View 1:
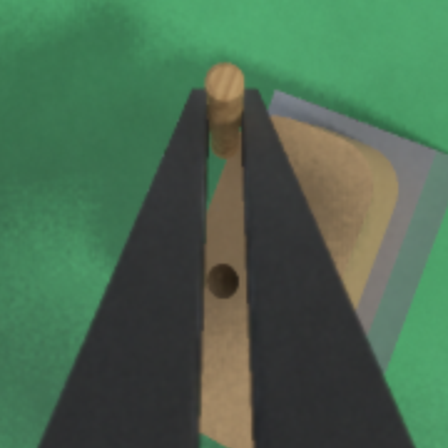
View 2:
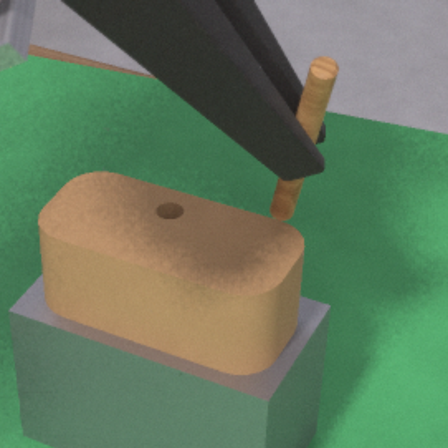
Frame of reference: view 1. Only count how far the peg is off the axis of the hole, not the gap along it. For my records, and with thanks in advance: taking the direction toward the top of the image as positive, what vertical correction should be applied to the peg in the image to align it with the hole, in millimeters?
-30.4 mm
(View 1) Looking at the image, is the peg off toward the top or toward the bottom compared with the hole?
It's off toward the top of the image.
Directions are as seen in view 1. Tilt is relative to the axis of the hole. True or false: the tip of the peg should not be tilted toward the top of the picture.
False
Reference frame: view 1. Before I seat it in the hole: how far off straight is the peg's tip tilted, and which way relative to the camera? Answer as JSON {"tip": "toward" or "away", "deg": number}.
{"tip": "away", "deg": 21}
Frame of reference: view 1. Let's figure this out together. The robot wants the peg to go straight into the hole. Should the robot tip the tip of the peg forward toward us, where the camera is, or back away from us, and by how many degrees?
Forward toward us, 21 degrees.
